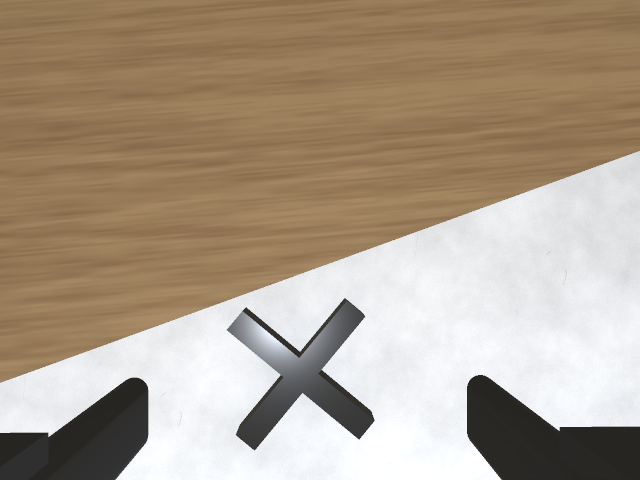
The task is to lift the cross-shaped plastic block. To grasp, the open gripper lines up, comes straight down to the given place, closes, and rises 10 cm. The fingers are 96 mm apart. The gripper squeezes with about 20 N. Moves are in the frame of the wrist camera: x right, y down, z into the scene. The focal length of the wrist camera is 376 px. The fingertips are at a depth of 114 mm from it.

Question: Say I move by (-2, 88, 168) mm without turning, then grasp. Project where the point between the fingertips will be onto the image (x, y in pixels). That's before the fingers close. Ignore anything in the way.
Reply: (313, 426)

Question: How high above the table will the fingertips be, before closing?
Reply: 6 mm

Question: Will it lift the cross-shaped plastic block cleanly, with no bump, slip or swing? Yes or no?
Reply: No

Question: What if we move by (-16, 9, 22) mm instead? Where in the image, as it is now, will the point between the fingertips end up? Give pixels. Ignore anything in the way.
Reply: (265, 409)
